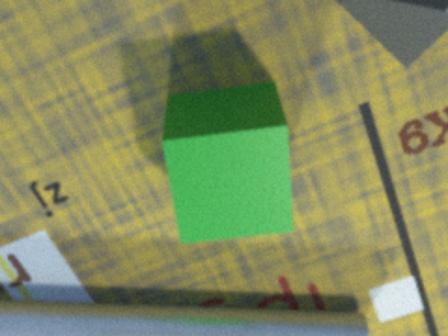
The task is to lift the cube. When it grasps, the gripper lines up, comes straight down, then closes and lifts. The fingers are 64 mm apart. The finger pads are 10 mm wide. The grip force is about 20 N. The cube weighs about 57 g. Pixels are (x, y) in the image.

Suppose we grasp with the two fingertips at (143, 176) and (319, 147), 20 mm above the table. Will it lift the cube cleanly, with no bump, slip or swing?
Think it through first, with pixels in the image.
Way in: clear.
The fingers overlap it by 20 mm from their tips.
Width at the pads: 39 mm
Once gripped, the pads press on it head-on.
Weight: about 57 g
Center of mass: (228, 161), 1 mm horizontally from the middle of where it's gripped
The pads can hold that.
Answer: Yes.
